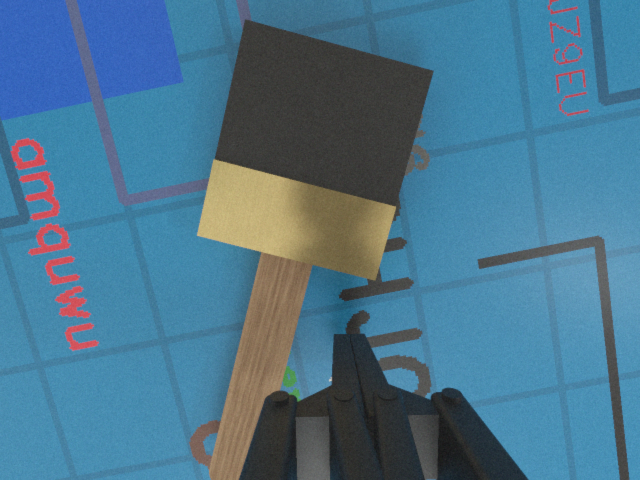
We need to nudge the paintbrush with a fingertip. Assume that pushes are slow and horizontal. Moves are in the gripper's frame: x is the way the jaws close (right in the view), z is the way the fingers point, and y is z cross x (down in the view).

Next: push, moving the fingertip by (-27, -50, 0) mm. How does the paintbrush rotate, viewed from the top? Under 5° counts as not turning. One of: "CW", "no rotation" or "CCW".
CW

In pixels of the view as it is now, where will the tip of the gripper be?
(269, 219)

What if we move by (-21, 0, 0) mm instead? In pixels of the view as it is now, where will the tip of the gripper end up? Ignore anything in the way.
(291, 355)

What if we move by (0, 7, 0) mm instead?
(349, 372)

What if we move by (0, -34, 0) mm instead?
(348, 263)
